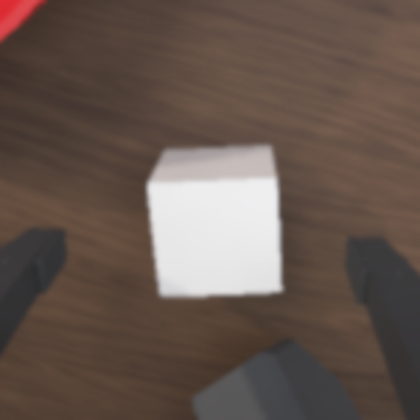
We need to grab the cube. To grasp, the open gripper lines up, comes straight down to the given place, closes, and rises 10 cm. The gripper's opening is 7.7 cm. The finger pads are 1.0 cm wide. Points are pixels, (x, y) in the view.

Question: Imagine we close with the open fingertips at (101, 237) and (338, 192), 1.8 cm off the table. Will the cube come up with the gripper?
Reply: Yes.
